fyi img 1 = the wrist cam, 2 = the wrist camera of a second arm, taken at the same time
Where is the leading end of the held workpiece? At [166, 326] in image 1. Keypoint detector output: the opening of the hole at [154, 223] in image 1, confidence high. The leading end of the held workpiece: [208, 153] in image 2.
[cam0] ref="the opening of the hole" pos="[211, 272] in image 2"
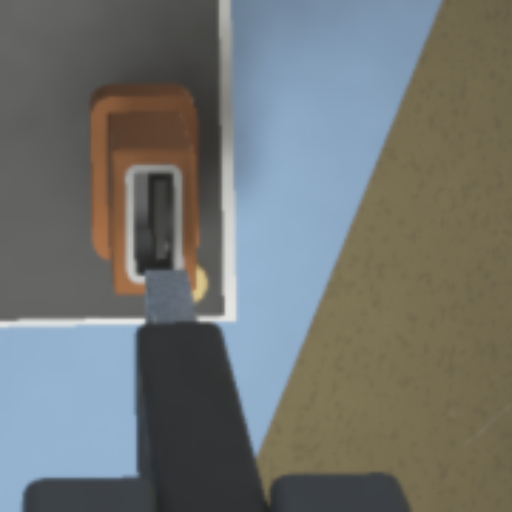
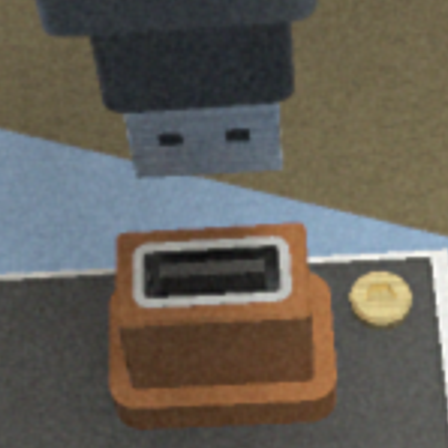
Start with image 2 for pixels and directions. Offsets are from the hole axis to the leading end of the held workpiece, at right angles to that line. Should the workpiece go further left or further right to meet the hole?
left
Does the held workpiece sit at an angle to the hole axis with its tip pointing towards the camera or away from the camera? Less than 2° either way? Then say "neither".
neither
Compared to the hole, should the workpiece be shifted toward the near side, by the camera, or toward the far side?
Toward the far side, 0.8 mm.
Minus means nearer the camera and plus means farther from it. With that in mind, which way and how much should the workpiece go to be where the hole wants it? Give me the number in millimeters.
+0.8 mm
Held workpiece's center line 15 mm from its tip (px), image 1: [182, 416]
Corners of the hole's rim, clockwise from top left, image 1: [133, 172], [173, 171], [175, 274], [134, 275]
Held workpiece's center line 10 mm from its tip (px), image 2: [199, 83]
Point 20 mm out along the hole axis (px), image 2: [194, 151]
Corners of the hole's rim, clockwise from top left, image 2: [142, 252], [278, 244], [281, 292], [143, 299]
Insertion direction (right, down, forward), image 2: [0.15, 0.56, 0.82]
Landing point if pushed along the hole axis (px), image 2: [224, 277]
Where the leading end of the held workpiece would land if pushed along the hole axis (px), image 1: [148, 232]
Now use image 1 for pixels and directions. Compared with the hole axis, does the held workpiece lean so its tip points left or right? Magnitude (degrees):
0°
